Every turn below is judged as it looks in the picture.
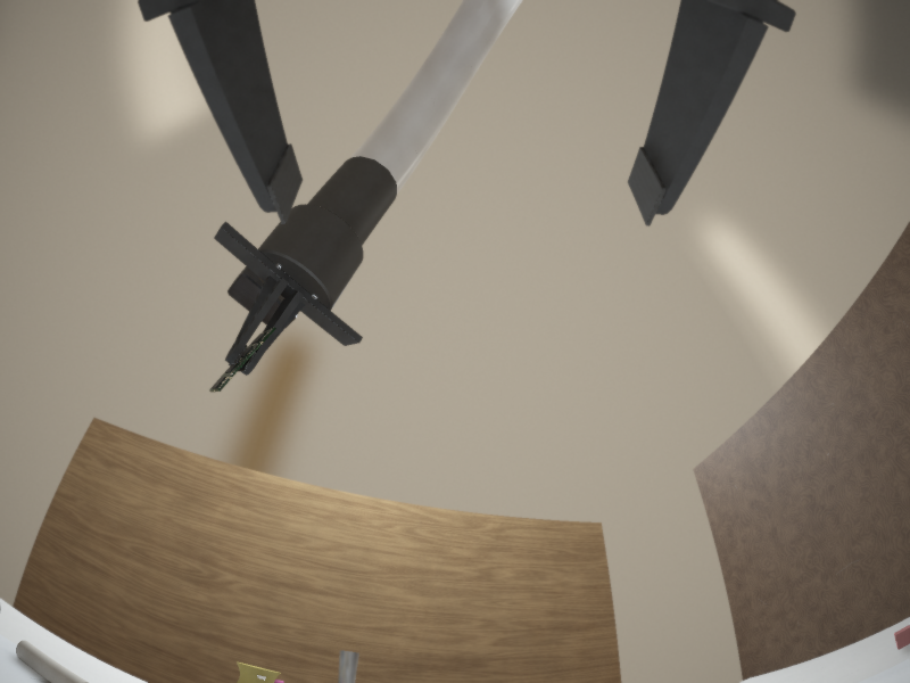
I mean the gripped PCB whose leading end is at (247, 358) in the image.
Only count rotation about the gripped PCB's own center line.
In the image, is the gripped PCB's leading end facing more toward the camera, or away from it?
Toward
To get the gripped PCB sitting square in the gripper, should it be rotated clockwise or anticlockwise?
Anticlockwise
